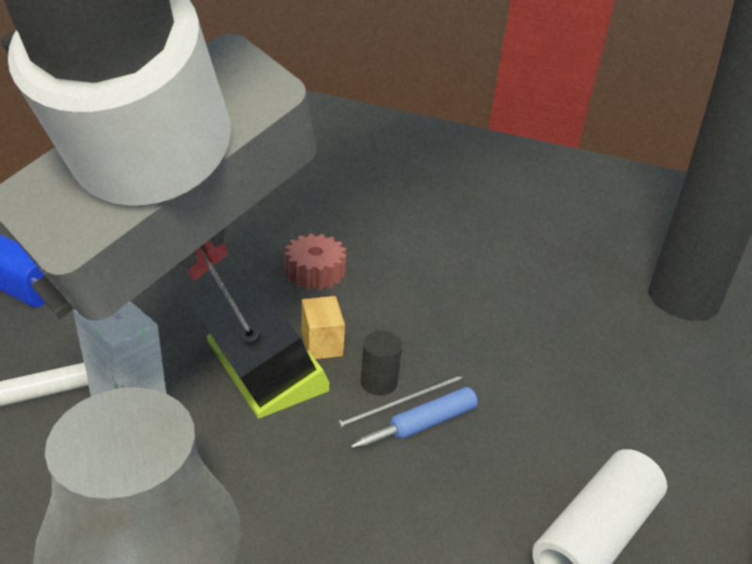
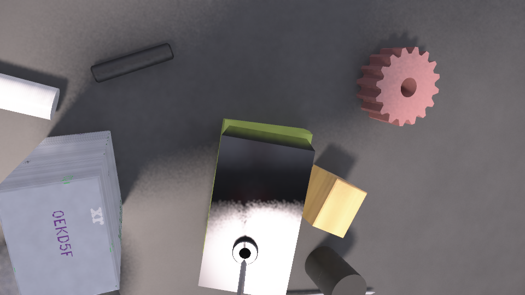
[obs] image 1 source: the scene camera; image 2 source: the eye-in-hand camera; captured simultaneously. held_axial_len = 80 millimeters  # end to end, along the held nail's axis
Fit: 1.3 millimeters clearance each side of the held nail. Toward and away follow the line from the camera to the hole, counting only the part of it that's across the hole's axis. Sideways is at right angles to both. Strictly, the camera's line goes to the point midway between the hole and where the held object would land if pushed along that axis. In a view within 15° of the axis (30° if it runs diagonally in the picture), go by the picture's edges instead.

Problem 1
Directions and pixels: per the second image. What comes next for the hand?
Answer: Shift the held nail 1.3 mm toward the viewer. Then guide it straight in.
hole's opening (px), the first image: [249, 333]
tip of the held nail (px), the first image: [248, 331]
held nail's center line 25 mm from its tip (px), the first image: [231, 301]
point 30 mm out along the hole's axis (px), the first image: [228, 297]
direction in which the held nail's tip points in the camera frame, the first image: [0.24, 0.63, 0.74]
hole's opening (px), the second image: [244, 253]
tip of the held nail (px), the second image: [244, 259]
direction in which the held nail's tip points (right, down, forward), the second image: [0.01, -0.19, 0.98]
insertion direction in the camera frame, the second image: [0.01, -0.19, 0.98]
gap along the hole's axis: 2.7 mm
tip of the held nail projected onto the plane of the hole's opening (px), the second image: [244, 256]
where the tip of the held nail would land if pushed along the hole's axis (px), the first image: [250, 334]
